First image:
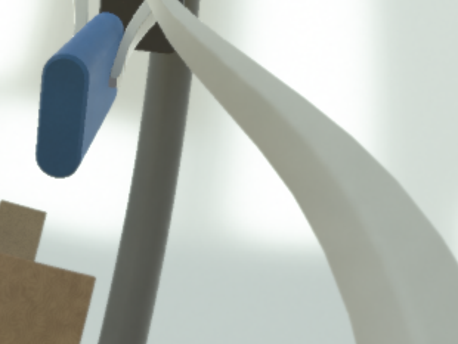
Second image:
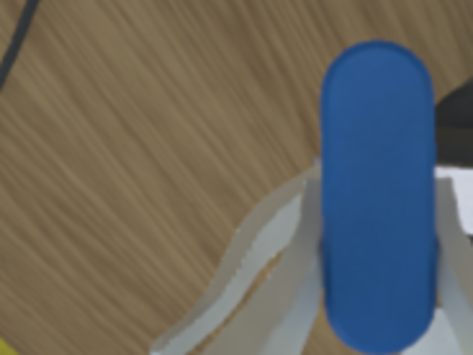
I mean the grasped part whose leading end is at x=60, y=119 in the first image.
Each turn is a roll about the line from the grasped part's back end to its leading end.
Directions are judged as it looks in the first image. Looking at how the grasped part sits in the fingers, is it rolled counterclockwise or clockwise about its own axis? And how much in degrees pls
0.0°

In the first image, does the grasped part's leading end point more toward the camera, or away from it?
toward

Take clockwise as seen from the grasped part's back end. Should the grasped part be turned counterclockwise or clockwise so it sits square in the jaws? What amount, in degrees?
0.0°
